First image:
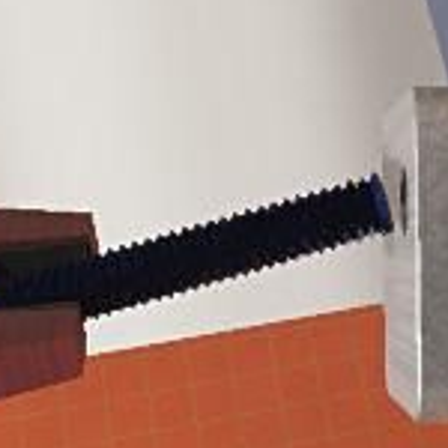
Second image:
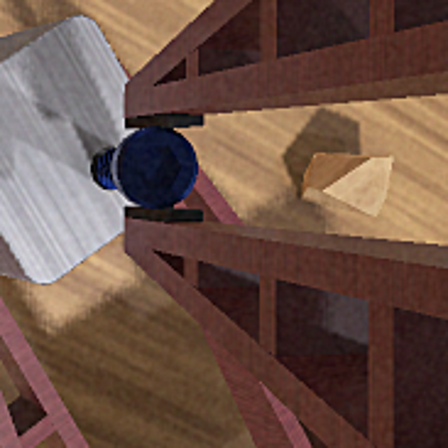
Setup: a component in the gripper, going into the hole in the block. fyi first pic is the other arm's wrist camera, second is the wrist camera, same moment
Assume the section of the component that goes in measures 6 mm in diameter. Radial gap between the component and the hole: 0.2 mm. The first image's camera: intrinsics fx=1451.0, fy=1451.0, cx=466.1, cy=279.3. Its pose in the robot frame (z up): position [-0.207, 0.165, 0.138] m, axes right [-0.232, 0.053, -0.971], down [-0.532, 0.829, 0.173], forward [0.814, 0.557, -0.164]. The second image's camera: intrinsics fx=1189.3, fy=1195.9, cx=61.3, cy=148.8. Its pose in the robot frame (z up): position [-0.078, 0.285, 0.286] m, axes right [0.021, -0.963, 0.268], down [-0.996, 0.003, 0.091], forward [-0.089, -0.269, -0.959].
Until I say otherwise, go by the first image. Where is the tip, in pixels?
(385, 202)
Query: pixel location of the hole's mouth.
(404, 201)
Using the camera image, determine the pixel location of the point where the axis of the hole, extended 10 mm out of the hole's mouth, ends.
(292, 202)
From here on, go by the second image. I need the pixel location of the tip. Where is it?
(115, 169)
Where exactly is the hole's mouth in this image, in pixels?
(110, 168)
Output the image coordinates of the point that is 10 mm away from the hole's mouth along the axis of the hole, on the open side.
(140, 168)
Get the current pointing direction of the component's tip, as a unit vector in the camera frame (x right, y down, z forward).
[-0.07, 0.02, 1.00]
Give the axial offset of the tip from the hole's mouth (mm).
1.7 mm
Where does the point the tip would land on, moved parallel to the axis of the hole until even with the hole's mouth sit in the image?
(110, 169)
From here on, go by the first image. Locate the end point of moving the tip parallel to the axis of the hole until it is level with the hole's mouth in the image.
(404, 202)
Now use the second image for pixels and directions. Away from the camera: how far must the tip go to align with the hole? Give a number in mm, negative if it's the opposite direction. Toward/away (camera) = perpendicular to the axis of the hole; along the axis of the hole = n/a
0.0
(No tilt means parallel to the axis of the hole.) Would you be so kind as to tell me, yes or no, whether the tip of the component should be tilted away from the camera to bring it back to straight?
No
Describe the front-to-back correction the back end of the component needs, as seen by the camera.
Leaning away from the camera
